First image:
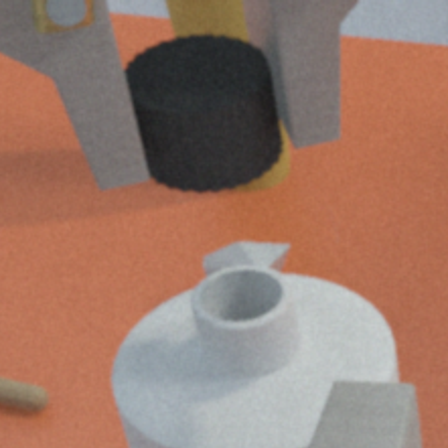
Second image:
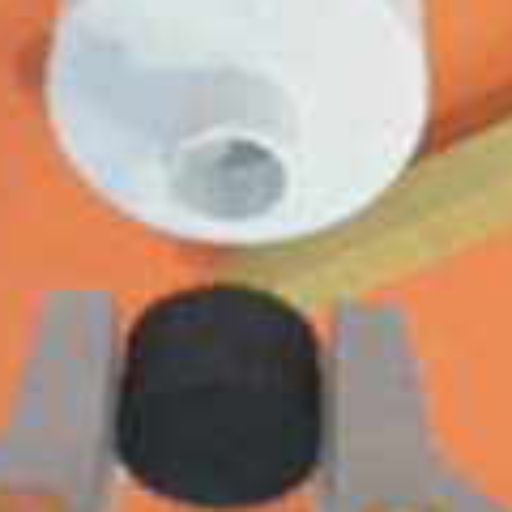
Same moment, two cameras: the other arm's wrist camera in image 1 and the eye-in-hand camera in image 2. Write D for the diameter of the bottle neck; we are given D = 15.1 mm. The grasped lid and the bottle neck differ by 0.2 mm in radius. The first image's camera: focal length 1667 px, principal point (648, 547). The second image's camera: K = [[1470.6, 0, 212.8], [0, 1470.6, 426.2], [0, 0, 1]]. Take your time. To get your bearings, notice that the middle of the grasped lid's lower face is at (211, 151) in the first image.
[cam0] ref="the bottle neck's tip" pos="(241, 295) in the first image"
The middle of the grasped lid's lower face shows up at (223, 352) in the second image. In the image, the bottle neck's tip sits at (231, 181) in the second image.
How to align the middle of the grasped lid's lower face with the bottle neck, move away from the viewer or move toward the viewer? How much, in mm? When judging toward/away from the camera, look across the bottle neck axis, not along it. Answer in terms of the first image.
0.1 mm toward
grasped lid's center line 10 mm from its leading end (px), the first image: (199, 88)
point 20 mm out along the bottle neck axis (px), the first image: (218, 184)
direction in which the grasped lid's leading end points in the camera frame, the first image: [-0.02, 0.68, 0.74]
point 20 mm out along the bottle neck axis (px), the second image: (225, 313)
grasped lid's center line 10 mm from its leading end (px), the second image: (219, 430)
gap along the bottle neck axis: 25.4 mm
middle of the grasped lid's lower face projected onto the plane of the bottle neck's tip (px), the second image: (231, 180)
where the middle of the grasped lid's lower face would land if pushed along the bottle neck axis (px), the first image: (241, 294)
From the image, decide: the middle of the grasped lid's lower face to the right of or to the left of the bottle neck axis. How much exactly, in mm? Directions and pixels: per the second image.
0.0 mm
